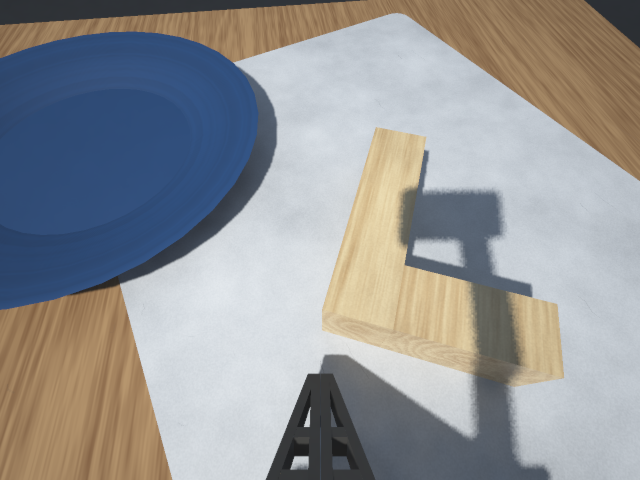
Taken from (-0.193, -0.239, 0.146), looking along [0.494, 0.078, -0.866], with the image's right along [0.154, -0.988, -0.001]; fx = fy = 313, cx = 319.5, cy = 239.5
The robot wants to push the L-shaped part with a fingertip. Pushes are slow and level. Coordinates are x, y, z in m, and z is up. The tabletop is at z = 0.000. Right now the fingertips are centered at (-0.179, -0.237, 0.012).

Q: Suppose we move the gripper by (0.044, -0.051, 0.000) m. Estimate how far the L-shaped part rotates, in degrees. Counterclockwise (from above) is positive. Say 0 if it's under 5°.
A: 25
